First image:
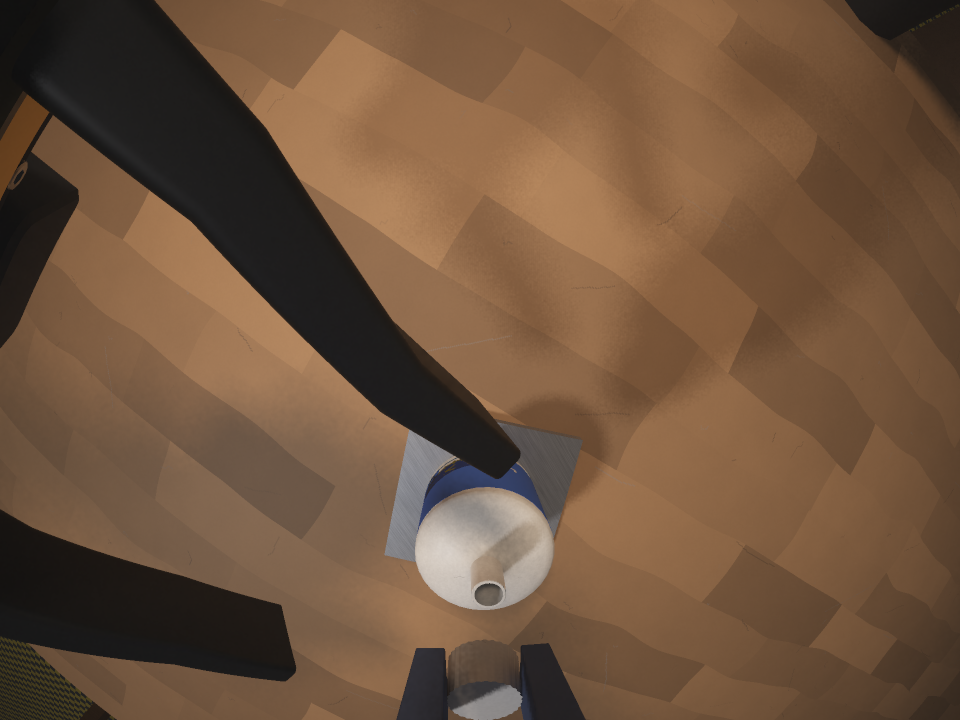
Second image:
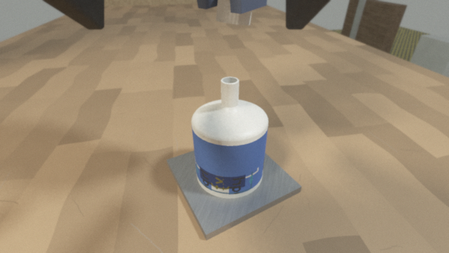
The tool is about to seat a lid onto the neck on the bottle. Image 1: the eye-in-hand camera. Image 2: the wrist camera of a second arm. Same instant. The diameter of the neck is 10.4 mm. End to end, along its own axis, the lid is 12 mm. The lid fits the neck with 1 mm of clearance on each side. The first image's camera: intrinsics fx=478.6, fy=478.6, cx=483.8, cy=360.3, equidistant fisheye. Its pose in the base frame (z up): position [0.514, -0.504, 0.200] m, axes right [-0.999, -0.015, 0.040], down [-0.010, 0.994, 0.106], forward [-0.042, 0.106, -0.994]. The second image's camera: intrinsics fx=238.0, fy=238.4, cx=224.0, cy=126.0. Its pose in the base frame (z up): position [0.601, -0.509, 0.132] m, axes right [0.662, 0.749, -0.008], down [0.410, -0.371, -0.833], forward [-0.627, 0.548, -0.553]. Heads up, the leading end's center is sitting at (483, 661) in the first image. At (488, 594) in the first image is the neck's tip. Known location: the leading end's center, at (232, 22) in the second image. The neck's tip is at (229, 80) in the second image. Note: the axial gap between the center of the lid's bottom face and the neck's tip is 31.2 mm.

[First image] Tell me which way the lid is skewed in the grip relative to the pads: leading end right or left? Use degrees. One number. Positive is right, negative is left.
2
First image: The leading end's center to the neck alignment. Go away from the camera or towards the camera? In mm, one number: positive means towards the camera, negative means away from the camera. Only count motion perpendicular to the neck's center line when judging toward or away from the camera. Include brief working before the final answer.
The first image: leading end at (483, 661), neck at (488, 594)
The second image: leading end at (232, 22), neck at (229, 80)
Let g be the gap along the axis, d the offset away from the first image's camera, and s the offset to the right in the first image
s ≈ -2.8 mm
In the first image it looks 16.7 mm out along the axis: 0.56 g + 0.83 d + 0.01 s = 16.7
In the second image it looks 27.8 mm out along the axis: 0.92 g + 0.28 d + 0.26 s = 27.8
Solving: g = 31.3 mm, d = -1.0 mm
So: -1.0
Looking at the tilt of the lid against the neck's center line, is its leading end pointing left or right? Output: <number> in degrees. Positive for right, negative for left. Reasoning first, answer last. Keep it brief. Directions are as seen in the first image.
Leading end at (483, 661)
10 mm back along its center line: (484, 693)
If it were straight, that would be at (485, 689)
The difference has a component of 1.2 px left
At about 4.5 px/mm, that's 1.2 / 4.5 = 0.3 mm
Its rear end leans asin(0.3 / 10) = 2° that way, so its leading end points right
So: 2
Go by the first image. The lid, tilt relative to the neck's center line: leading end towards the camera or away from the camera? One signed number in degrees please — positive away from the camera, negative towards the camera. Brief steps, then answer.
If it were straight, the lid would be seen about 42° from end-on
It's seen about 51° from end-on
Its rear end leans 51 - 42 = 9° away from the camera, so its leading end points towards the camera
So: -9
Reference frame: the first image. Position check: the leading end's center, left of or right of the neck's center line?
Left
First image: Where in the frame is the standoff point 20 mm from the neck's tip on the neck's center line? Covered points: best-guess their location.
(492, 635)
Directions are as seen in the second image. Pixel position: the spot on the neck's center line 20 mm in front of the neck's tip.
(230, 44)
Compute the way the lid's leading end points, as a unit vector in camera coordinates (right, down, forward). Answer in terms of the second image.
[-0.12, 0.87, 0.47]
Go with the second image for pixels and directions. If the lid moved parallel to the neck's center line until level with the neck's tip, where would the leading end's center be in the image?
(232, 82)
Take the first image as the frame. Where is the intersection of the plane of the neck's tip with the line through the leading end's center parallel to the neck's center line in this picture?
(479, 592)
